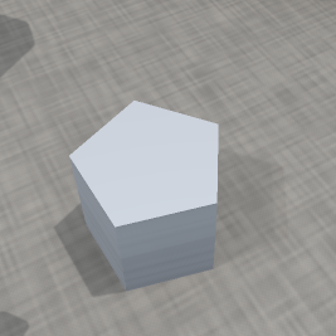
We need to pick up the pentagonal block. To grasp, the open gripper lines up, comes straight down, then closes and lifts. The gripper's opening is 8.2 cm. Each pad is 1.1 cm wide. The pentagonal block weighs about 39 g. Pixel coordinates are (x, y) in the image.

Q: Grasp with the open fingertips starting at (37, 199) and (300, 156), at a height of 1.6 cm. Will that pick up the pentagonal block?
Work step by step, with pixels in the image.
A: Way in: clear.
The fingers overlap it by 2.0 cm from their tips.
Width at the pads: 4.2 cm
Once gripped, the pads press on it head-on.
Weight: about 39 g
Center of mass: (153, 195), 0.7 cm horizontally from the middle of where it's gripped
The pads can hold that.
Answer: Yes.
